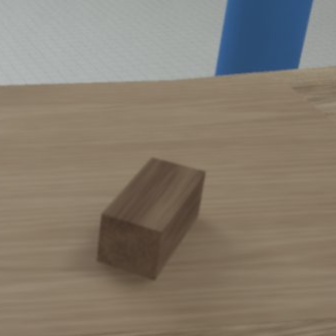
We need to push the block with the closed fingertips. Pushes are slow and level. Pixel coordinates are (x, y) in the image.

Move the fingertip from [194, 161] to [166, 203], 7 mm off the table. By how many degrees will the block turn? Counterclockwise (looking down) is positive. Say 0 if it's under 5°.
0
